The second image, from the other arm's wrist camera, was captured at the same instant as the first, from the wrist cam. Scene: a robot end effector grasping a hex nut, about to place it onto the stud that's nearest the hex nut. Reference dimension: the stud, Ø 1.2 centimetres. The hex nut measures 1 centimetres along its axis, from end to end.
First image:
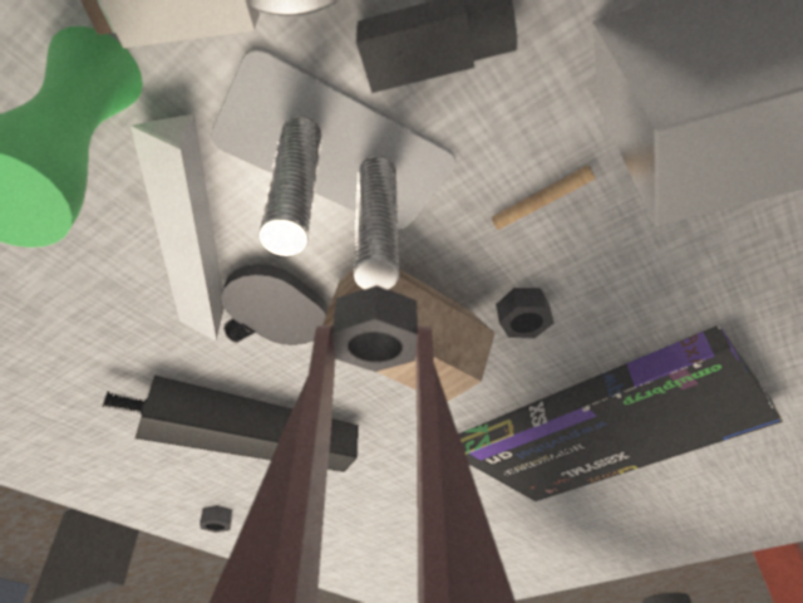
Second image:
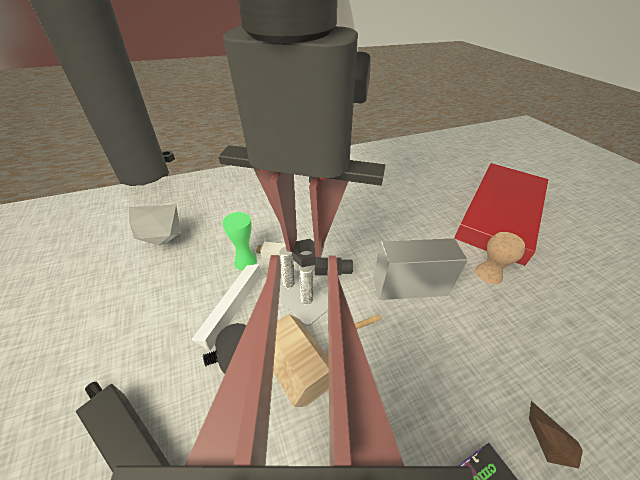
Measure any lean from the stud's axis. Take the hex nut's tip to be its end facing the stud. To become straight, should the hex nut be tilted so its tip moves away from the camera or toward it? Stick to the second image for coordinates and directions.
It should be tilted so its tip moves toward the camera.
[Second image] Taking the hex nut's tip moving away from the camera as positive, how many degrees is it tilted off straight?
3°
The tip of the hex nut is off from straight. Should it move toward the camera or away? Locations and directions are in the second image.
toward
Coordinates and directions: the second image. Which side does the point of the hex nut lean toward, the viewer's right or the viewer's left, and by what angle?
The viewer's right, 2°
